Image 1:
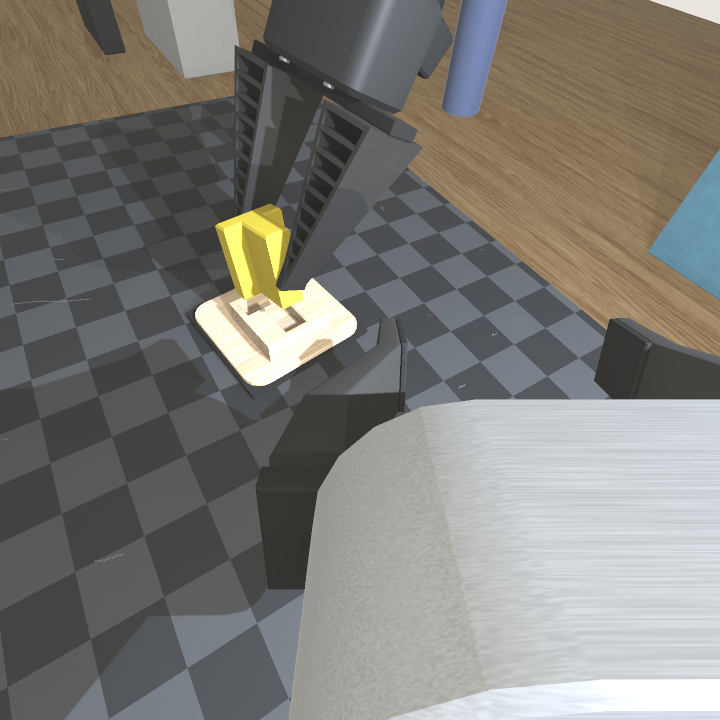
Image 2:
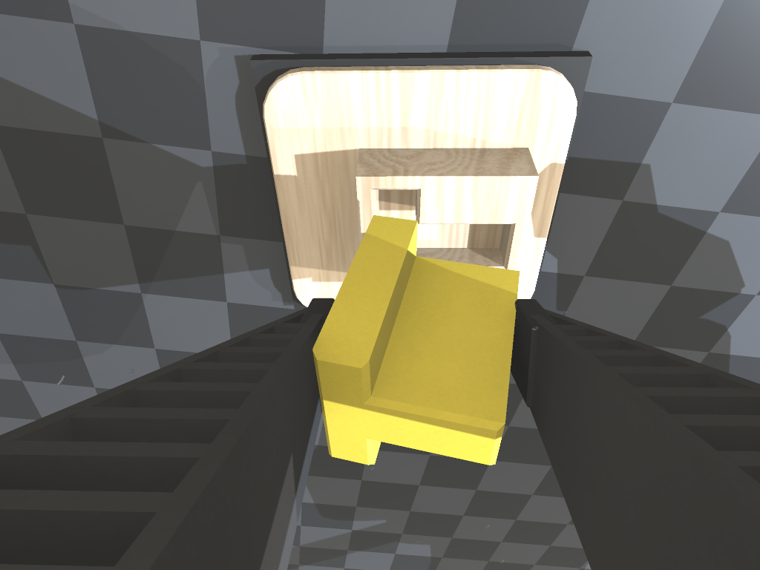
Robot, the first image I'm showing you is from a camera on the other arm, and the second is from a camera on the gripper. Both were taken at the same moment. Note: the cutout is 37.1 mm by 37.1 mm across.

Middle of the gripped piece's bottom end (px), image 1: (277,293)
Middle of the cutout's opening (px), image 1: (279,308)
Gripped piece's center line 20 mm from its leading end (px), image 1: (270,265)
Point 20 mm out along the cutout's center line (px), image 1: (276,285)
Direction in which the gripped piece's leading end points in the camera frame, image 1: [0.09, 0.74, 0.67]
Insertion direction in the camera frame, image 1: [-0.06, 0.61, 0.79]
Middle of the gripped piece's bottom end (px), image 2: (444,279)
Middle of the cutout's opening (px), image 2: (441,247)
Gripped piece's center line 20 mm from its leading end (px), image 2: (430,334)
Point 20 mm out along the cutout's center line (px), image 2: (446,296)
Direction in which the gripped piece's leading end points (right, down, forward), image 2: [0.25, -0.65, 0.71]
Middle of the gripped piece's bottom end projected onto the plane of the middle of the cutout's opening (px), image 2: (441,248)
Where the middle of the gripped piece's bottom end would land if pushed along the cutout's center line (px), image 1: (279,308)
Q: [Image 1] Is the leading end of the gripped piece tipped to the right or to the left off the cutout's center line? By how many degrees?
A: 6 degrees right
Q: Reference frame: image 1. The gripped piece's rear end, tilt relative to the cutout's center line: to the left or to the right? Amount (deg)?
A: 6 degrees left
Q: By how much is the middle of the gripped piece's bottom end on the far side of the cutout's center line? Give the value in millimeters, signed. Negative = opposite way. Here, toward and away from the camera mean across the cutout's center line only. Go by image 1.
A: 0.0
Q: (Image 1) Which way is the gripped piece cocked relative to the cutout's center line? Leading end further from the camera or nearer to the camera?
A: Nearer
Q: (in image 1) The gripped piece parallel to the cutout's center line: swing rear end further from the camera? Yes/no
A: No
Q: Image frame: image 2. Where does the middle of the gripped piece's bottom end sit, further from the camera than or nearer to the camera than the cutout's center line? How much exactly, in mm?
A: 0.1 mm further
